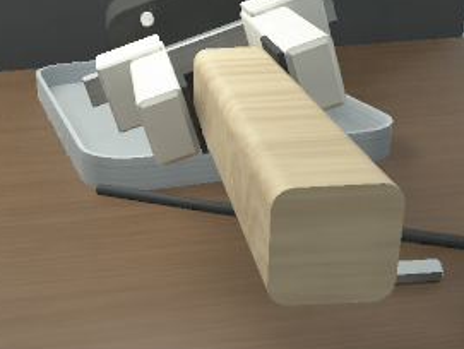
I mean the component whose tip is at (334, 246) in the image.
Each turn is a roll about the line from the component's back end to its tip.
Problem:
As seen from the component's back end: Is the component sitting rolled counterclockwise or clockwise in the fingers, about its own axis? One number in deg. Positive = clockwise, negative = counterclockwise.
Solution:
-17.1

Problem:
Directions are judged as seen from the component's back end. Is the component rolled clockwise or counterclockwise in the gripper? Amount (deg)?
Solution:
17.1° counterclockwise

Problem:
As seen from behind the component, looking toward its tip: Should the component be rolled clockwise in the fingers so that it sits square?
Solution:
yes

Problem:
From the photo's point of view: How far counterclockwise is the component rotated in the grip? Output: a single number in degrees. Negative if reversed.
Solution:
-17.1
